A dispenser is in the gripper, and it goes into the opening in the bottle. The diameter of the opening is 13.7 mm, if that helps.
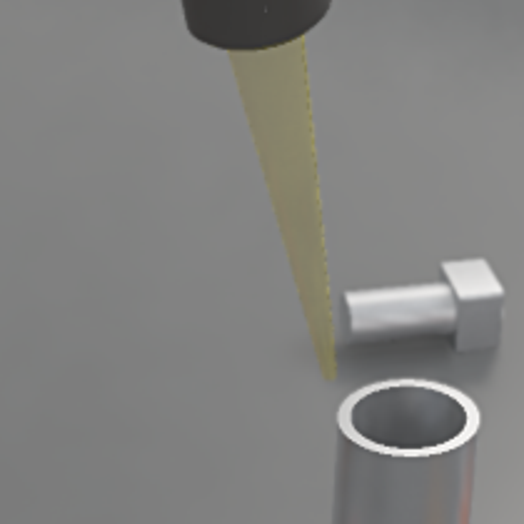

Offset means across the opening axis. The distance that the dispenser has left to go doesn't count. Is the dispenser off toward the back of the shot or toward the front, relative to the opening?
Toward the back
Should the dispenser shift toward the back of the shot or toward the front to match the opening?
Toward the front
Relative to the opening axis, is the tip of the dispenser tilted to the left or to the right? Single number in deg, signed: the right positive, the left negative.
11
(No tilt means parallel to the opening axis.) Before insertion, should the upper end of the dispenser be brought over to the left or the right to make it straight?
right
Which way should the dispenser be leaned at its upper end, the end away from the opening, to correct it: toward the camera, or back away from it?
Back away from it
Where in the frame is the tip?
(330,375)
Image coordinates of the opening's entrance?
(408,416)
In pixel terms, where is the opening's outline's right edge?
(467,418)
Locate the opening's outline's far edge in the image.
(410,385)
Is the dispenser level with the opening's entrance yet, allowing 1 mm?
Yes
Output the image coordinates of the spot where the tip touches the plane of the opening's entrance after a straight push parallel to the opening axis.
(329,378)
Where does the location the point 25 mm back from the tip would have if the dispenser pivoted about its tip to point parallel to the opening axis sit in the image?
(341,187)
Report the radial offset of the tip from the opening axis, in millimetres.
12
